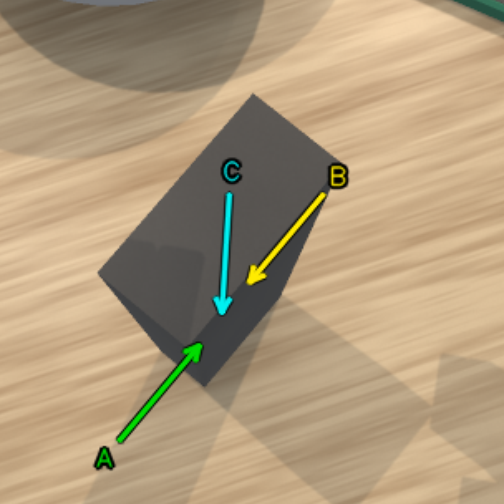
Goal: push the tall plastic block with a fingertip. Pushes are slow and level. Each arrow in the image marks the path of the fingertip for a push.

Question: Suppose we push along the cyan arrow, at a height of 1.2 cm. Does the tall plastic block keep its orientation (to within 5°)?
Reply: No
